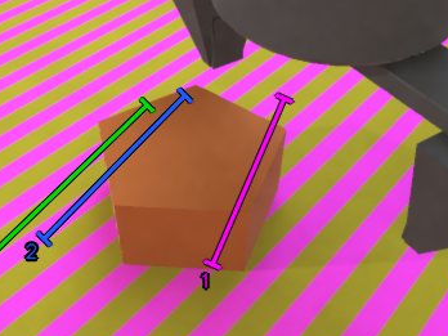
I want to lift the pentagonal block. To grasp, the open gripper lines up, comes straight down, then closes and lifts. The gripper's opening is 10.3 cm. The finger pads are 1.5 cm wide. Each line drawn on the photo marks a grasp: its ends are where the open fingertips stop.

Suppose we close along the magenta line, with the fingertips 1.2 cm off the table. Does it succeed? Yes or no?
Yes
